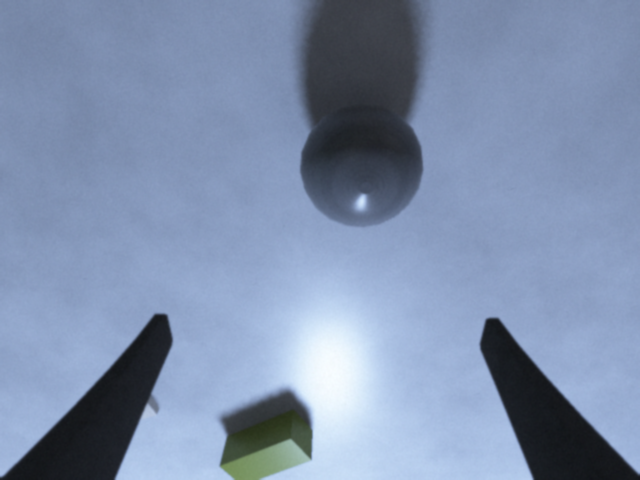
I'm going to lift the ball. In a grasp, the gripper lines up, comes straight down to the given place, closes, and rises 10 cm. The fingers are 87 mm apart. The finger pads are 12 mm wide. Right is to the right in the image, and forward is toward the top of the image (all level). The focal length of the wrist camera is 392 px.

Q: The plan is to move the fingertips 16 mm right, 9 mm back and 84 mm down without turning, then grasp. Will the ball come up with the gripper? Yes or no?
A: No
